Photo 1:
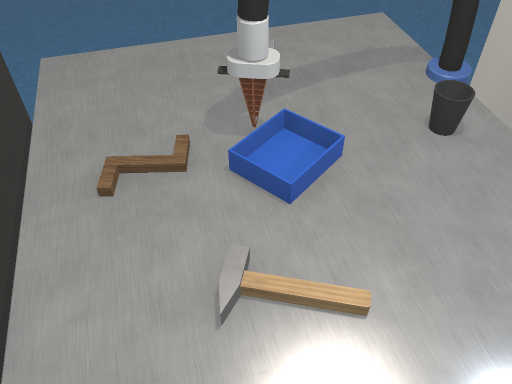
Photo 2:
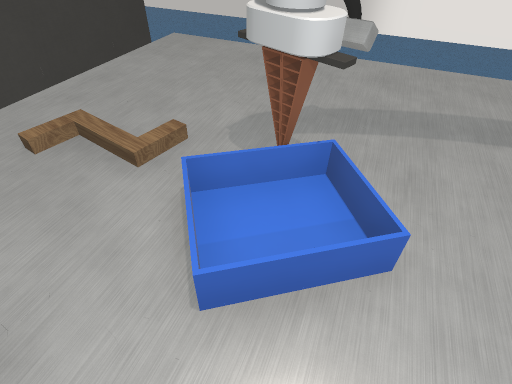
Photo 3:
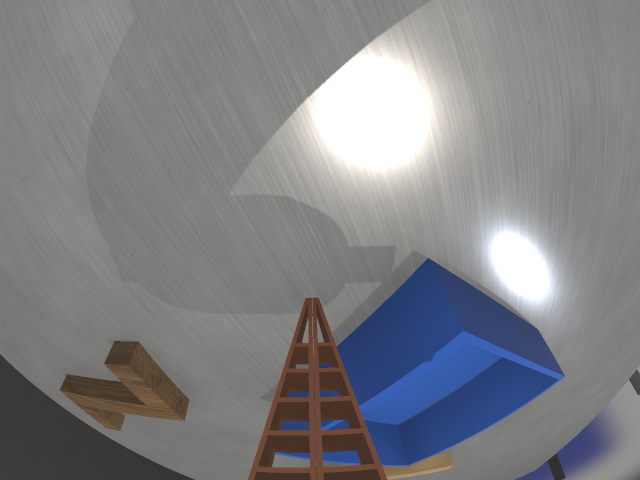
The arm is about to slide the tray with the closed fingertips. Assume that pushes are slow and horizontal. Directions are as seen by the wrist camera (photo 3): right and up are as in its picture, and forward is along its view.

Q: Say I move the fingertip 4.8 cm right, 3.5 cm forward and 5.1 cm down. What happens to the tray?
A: It slides along with almost no turn.
